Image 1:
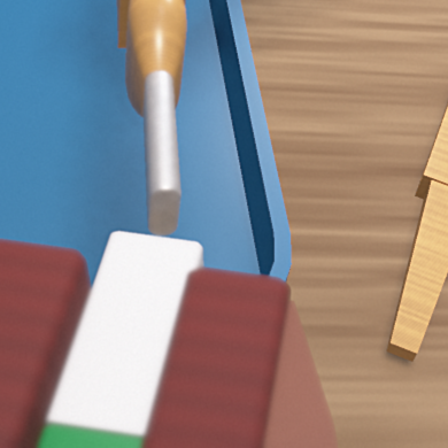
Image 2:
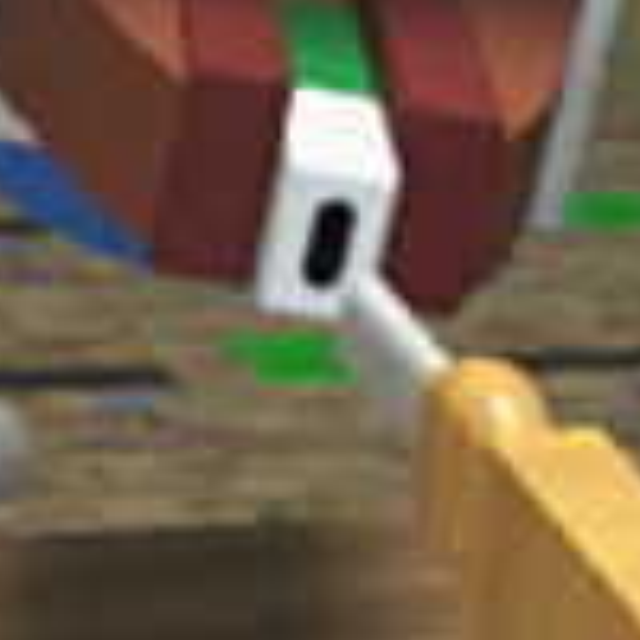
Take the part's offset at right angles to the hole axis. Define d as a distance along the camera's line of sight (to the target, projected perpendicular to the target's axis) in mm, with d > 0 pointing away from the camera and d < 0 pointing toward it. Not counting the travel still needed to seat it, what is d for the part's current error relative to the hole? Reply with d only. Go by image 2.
2.3

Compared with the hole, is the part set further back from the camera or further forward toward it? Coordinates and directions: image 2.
Further back

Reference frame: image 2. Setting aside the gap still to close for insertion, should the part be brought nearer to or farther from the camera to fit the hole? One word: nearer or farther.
nearer

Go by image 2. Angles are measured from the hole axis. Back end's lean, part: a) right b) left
a

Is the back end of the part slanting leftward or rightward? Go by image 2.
It slants rightward.

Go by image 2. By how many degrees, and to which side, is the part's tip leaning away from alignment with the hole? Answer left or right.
14 degrees, left

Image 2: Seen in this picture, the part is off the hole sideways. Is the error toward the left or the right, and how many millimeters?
Toward the right, 0.7 mm

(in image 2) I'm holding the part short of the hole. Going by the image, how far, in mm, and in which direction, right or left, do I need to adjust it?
0.7 mm, left

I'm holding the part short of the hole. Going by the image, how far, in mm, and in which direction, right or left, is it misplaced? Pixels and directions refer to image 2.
0.7 mm, right

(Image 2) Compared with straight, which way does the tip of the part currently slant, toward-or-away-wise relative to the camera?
Toward the camera

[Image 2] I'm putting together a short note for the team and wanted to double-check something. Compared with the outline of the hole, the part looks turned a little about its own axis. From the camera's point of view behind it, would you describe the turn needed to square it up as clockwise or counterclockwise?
Clockwise

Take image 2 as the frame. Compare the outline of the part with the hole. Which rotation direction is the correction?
Clockwise

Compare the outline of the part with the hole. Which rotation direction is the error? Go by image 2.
Counterclockwise
